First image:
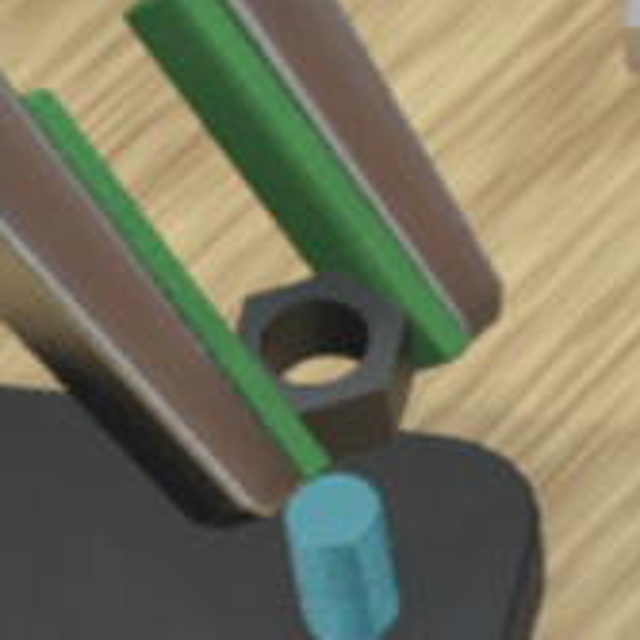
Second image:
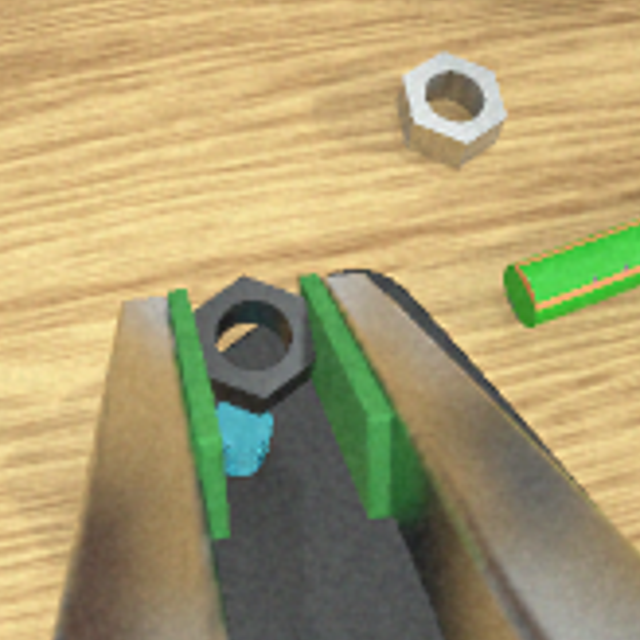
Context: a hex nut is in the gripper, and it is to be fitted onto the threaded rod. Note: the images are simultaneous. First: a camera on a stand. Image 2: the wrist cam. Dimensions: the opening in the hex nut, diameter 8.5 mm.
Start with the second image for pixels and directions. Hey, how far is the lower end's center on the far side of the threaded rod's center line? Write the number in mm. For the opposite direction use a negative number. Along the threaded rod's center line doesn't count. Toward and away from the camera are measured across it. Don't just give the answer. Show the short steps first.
The second image: lower end at (250,357), threaded rod at (242,421)
The first image: lower end at (326,399), threaded rod at (332,509)
Let g be the gap along the axis, d the offset away from the second image's camera, and s the offset to the right in the second image
s ≈ -0.1 mm
In the second image it looks 7.5 mm out along the axis: 0.31 g + 0.95 d = 7.5
In the first image it looks 8.4 mm out along the axis: 0.64 g - 0.71 d - 0.29 s = 8.4
Solving: g = 16.0 mm, d = 2.7 mm
Answer: 2.7
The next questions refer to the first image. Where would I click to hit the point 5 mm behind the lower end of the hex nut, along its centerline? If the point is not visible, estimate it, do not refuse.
(318,356)
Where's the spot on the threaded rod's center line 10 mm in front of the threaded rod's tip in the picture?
(317,428)
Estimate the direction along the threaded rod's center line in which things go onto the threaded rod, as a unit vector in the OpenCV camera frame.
[0.04, 0.59, 0.81]
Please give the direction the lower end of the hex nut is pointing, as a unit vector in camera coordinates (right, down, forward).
[0.04, 0.59, 0.81]
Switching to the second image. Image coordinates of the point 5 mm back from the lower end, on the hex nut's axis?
(253,341)
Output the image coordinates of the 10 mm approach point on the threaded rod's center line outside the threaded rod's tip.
(245,396)
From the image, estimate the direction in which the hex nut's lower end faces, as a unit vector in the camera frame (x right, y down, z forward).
[0.08, 0.38, 0.92]
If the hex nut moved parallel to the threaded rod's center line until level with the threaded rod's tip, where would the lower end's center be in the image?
(244,402)
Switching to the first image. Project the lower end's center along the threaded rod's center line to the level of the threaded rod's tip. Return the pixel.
(350,530)
